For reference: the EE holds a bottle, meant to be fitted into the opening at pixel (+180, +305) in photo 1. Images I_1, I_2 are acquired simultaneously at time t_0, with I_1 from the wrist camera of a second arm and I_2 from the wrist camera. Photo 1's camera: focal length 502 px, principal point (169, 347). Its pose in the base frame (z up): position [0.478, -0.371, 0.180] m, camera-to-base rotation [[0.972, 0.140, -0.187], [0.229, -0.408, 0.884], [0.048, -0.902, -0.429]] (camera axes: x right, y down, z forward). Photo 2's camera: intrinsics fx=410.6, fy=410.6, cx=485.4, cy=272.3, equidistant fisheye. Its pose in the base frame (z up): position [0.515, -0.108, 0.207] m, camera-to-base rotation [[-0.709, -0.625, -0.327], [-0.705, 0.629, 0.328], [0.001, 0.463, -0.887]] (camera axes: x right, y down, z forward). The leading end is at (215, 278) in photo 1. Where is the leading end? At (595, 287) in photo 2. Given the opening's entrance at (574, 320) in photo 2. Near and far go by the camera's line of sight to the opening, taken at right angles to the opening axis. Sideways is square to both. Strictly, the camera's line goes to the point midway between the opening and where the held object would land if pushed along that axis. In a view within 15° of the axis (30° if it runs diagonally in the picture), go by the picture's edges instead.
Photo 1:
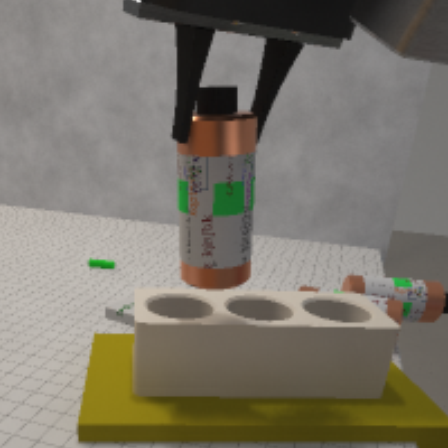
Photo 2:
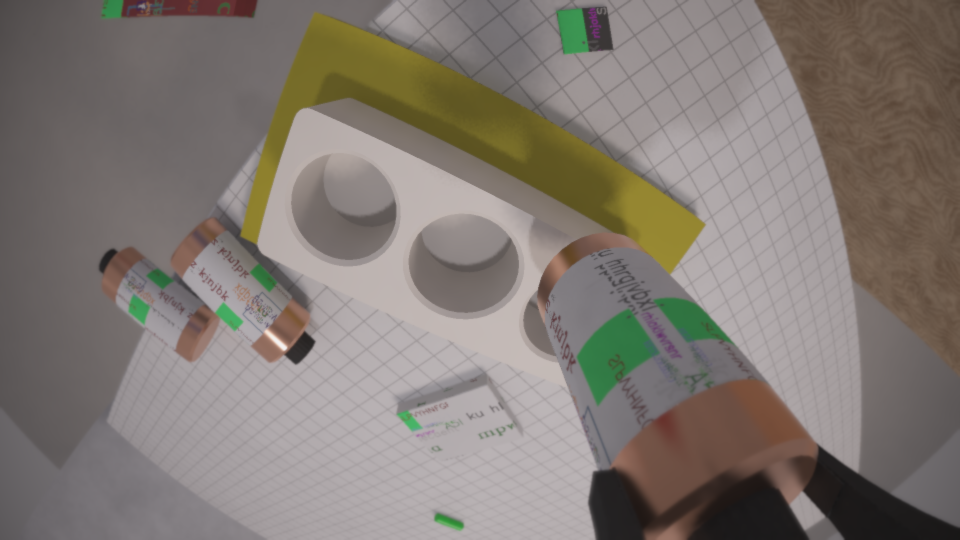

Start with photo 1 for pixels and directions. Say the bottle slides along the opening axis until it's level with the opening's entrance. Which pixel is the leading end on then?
(211, 321)
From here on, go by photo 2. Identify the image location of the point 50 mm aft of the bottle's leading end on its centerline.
(659, 389)
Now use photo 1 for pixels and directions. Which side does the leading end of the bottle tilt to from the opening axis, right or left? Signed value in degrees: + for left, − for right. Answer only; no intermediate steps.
-4
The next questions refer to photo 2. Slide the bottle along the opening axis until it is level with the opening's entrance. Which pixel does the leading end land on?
(578, 252)
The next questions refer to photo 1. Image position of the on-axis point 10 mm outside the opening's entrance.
(181, 290)
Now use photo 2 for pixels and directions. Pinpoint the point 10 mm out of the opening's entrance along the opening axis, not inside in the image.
(578, 334)
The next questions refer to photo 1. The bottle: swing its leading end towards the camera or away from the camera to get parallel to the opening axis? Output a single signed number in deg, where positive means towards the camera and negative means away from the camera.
3
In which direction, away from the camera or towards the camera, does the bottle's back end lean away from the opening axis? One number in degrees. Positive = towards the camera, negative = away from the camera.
3
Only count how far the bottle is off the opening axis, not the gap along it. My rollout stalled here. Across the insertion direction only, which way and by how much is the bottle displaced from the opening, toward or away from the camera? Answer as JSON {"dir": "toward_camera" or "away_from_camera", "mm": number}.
{"dir": "toward_camera", "mm": 25.1}
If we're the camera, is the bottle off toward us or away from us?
toward us
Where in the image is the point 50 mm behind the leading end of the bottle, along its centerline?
(215, 190)
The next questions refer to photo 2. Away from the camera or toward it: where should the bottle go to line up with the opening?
Away from it
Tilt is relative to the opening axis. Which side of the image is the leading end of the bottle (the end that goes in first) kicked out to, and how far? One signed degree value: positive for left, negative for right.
5°
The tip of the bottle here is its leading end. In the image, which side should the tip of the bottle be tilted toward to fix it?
Right
